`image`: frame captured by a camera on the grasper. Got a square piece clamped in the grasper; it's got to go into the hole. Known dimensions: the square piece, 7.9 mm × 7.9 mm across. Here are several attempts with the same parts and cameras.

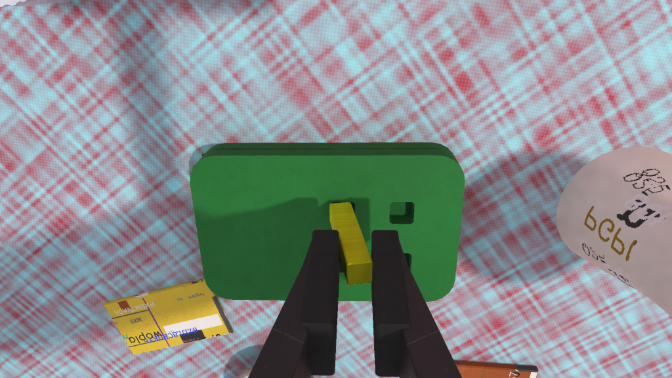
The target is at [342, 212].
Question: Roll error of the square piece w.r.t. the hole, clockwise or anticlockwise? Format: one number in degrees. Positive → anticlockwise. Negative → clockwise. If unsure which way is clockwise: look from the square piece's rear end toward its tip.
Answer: 0.0
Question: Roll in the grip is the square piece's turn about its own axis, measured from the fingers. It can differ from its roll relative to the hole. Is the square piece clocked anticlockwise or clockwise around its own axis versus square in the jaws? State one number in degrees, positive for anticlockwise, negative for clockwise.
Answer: -0.3
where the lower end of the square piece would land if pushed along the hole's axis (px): [340, 209]
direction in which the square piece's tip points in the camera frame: [-0.15, -0.45, 0.88]

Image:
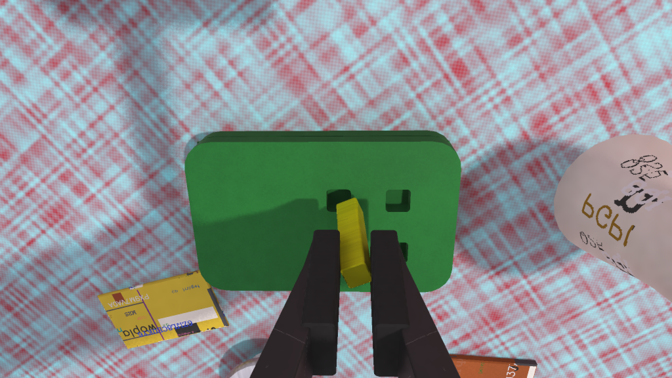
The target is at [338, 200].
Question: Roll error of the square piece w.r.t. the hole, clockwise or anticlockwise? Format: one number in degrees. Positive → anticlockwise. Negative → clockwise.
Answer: 22.4
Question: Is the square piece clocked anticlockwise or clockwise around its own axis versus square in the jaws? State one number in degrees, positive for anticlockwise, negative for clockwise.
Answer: 22.1
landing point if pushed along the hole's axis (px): [349, 206]
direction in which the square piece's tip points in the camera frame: [-0.03, -0.50, 0.87]

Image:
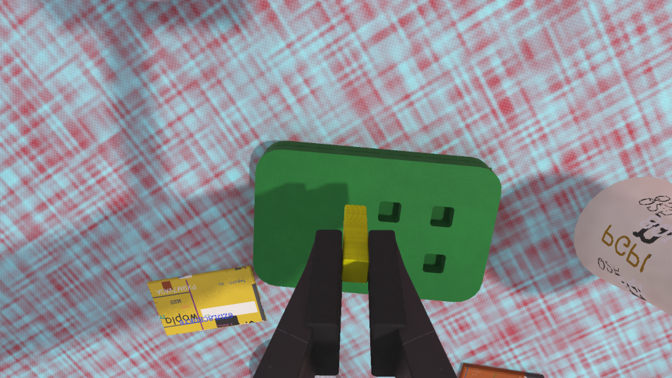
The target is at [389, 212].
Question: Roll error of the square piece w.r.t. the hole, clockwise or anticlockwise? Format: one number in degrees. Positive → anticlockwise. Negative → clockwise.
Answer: 1.3
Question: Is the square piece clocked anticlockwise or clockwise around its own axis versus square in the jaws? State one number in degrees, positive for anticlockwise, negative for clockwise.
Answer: -4.2
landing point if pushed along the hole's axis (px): [354, 195]
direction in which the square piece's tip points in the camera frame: [0.03, -0.40, 0.91]

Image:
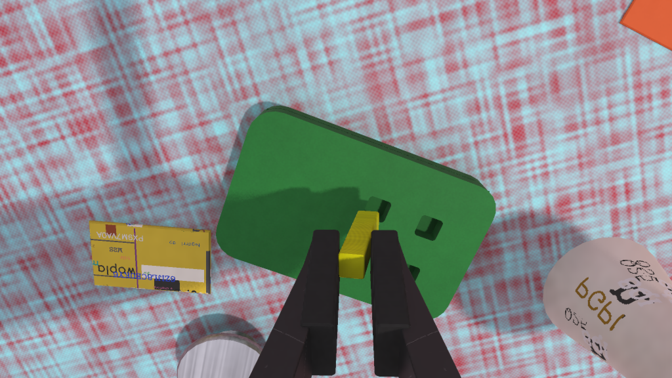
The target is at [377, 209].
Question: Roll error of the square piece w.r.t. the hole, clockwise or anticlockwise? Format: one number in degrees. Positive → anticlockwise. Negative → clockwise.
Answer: 21.4
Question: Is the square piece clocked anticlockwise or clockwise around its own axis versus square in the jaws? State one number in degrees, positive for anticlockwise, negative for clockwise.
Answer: 0.0
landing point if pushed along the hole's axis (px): [367, 212]
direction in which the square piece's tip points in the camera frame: [0.20, -0.30, 0.93]

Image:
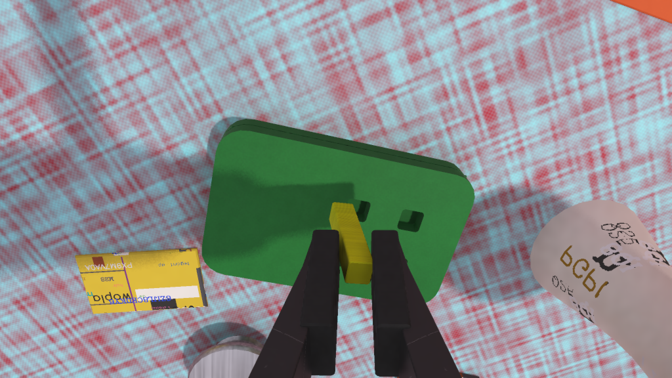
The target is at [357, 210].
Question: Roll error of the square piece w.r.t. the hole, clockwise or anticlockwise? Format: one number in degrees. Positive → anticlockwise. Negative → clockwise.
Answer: 3.4
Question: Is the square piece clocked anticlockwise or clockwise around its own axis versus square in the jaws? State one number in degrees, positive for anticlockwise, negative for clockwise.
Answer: -11.4
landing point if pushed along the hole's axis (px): [339, 201]
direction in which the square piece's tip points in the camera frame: [-0.14, -0.44, 0.89]

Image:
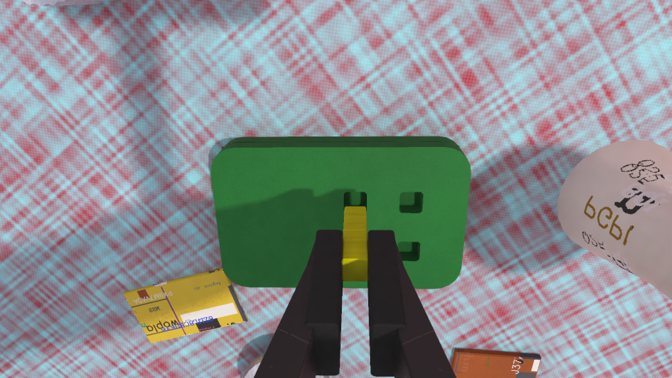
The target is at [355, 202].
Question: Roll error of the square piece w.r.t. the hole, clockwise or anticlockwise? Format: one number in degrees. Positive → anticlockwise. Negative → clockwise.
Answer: 0.0
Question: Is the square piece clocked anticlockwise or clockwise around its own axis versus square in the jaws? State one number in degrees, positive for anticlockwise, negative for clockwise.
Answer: 0.0
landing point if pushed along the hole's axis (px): [355, 202]
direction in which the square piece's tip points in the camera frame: [0.04, -0.38, 0.92]

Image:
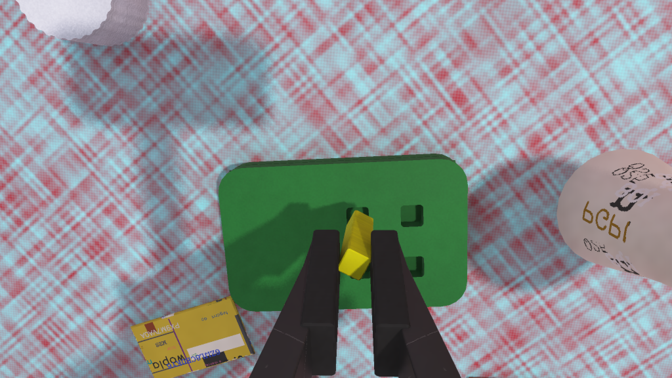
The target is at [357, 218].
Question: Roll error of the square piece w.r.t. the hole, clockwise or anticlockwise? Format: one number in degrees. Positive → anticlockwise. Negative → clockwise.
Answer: -29.9
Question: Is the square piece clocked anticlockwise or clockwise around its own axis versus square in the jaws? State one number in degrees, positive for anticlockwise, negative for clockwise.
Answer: -27.1
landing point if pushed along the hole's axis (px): [359, 211]
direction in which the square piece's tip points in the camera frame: [0.10, -0.26, 0.96]

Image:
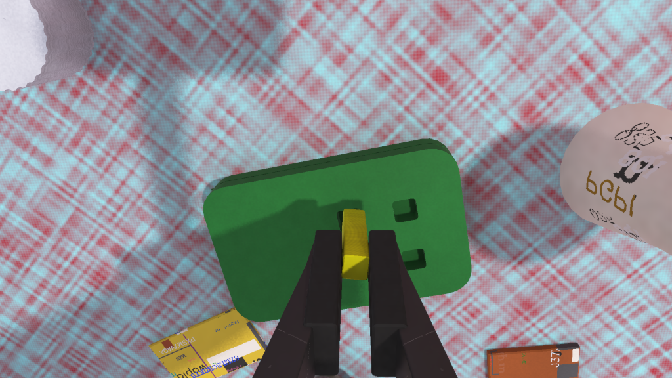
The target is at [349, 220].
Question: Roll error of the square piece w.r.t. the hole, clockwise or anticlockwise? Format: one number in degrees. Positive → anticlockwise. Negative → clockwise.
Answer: -16.7
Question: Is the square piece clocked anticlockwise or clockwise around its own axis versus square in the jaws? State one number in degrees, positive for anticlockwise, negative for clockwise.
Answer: -5.5
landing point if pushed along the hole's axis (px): [353, 210]
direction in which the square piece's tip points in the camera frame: [0.02, -0.33, 0.94]
